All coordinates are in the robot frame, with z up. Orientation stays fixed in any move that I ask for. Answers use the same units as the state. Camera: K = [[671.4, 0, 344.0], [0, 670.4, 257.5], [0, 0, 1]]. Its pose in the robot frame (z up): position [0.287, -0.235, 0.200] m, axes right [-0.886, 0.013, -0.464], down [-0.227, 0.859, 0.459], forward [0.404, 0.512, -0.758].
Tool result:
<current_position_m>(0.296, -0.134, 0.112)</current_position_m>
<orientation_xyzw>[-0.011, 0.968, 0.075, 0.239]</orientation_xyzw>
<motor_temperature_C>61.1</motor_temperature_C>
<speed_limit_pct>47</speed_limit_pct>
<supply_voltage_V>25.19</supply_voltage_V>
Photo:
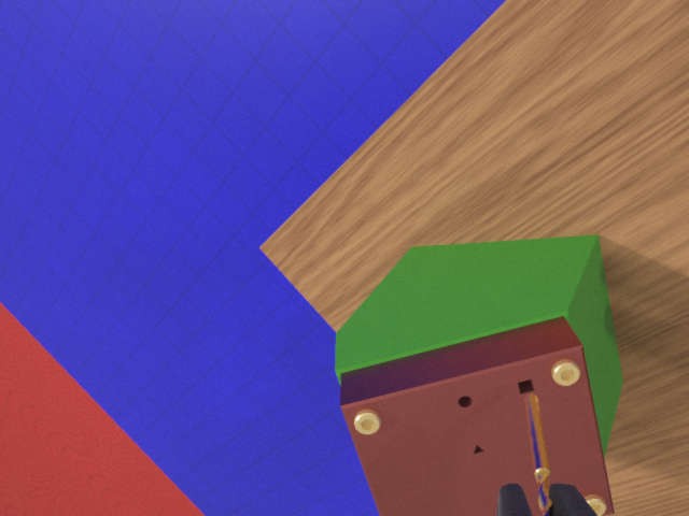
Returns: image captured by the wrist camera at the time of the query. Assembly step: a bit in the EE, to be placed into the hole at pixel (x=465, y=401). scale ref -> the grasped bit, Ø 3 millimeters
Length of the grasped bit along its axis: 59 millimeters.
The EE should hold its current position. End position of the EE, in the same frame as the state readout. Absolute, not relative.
(0.296, -0.134, 0.112)

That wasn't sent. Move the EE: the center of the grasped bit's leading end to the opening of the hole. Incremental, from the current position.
(0.016, 0.011, -0.004)

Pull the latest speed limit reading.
47%
